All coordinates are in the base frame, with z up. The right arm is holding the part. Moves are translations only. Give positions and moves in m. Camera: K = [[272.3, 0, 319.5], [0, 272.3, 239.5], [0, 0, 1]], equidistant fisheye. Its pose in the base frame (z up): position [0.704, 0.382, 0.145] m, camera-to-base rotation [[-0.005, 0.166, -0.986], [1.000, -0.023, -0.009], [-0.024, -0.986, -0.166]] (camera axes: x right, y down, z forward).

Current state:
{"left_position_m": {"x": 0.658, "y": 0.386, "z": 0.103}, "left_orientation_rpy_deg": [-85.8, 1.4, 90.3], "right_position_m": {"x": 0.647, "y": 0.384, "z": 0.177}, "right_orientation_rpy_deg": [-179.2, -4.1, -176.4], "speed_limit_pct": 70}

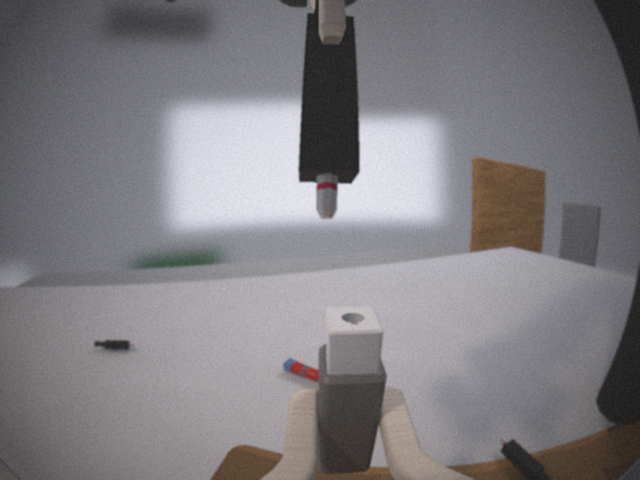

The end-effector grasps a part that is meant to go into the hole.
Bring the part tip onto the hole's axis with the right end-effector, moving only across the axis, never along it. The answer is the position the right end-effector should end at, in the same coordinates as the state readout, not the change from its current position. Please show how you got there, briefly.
Now at {"x": 0.647, "y": 0.384, "z": 0.177}
Move by {"x": 0.005, "y": 0.005, "z": 0.000}
x: 0.647 + 0.005 = 0.652
y: 0.384 + 0.005 = 0.389
z: 0.177 + 0.000 = 0.177
=> {"x": 0.652, "y": 0.389, "z": 0.177}

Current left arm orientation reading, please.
[-85.8, 1.4, 90.3]
